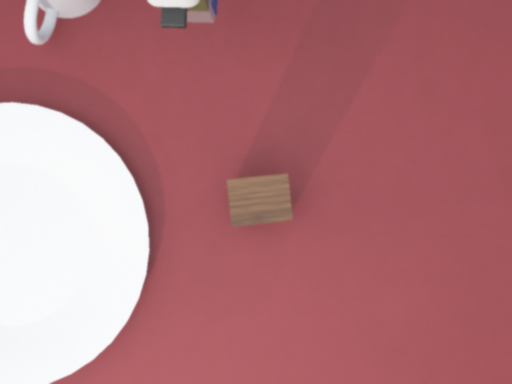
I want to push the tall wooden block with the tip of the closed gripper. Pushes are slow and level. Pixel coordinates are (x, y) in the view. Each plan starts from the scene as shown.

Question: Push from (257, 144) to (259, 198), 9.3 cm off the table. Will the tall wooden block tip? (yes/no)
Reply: yes

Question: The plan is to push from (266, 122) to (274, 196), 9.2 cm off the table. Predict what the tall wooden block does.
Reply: It starts to tip over.
